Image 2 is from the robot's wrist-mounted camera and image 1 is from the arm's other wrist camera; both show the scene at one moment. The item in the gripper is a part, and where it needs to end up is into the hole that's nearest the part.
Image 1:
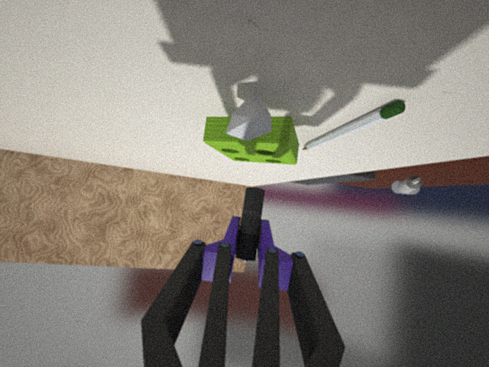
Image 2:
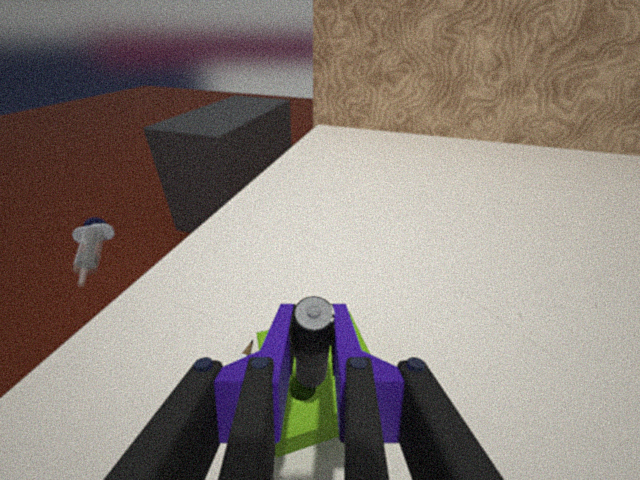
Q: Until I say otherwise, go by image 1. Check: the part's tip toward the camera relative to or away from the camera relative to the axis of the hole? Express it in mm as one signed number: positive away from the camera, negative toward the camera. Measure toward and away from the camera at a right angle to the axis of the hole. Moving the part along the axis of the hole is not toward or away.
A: -9.0
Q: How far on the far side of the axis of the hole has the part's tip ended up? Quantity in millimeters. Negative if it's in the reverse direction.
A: -9.0
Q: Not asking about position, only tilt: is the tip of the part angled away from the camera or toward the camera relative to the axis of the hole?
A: Away
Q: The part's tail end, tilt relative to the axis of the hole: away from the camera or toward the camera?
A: Toward
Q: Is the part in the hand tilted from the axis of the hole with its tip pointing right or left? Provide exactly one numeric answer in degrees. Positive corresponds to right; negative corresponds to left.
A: 1
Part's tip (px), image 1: (255, 189)
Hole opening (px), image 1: (266, 152)
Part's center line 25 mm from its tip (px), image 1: (250, 223)
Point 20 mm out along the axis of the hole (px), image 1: (263, 177)
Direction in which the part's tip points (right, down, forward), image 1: [0.15, -0.96, 0.22]
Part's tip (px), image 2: (311, 371)
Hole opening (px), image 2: (302, 386)
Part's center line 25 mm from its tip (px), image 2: (312, 346)
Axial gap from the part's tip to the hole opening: 30.3 mm
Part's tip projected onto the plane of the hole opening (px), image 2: (311, 403)
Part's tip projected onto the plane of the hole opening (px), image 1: (260, 149)
